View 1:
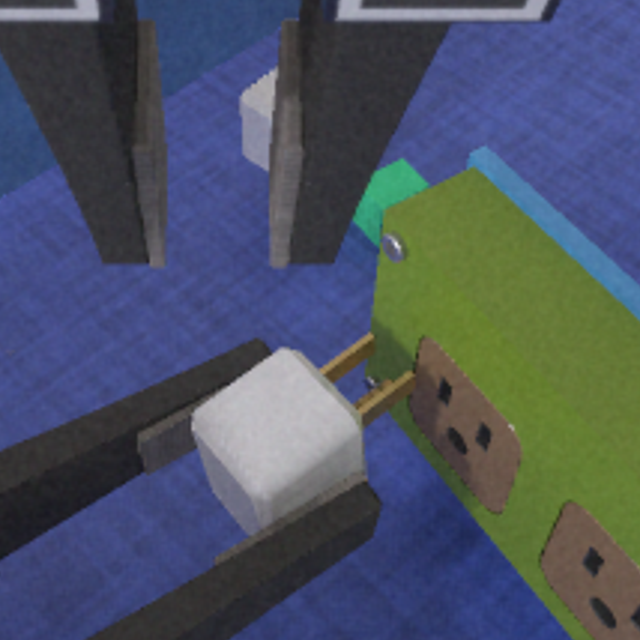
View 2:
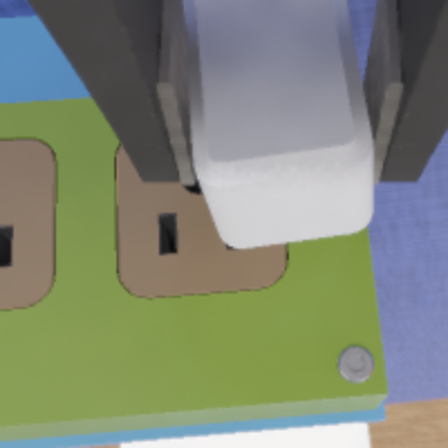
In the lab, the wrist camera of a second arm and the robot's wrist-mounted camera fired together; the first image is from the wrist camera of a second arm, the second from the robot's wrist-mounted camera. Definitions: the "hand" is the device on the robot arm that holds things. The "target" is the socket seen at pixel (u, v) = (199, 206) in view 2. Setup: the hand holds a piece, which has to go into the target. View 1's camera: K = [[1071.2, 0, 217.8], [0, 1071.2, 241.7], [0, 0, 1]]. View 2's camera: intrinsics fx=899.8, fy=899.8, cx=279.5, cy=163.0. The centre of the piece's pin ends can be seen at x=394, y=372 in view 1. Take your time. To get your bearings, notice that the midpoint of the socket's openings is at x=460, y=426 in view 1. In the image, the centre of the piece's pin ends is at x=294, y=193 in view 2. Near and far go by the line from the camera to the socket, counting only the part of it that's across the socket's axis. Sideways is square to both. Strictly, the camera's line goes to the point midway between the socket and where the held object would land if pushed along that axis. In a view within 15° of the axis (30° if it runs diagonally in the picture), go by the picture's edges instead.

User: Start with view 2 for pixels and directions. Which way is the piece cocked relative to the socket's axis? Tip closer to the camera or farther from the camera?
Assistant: closer
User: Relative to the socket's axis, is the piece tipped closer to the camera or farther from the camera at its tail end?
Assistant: farther
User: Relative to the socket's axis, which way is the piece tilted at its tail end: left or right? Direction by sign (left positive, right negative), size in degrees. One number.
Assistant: 5
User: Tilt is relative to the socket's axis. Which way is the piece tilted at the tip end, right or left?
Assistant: Right
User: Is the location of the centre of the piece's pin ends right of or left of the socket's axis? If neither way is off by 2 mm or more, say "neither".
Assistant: right
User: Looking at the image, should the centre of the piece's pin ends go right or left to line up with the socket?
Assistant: left
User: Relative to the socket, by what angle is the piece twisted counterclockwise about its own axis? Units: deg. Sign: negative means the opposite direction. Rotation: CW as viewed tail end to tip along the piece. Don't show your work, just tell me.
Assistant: 2
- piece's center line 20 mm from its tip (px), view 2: x=285, y=143
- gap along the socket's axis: 0.38 cm
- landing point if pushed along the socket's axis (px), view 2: x=293, y=200
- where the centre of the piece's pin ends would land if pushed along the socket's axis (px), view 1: x=407, y=364
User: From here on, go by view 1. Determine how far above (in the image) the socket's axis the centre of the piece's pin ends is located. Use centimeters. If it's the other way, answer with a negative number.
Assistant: 1.70
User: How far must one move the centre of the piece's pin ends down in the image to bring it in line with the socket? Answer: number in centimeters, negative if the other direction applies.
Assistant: 1.70
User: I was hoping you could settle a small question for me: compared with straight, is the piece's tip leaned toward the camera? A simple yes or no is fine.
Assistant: Yes
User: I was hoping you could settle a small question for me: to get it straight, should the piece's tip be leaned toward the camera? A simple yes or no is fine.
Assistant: No
